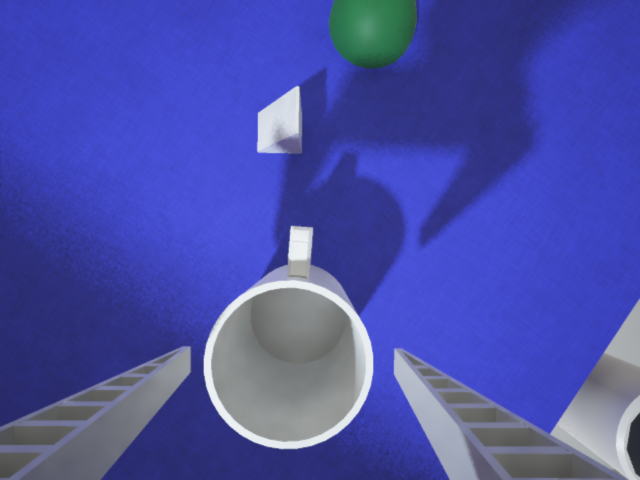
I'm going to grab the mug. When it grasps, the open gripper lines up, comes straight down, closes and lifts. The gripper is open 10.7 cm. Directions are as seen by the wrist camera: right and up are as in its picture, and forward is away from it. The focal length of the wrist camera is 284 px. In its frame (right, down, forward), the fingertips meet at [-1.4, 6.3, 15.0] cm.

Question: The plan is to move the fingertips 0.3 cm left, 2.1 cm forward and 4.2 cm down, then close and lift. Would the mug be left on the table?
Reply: Yes.
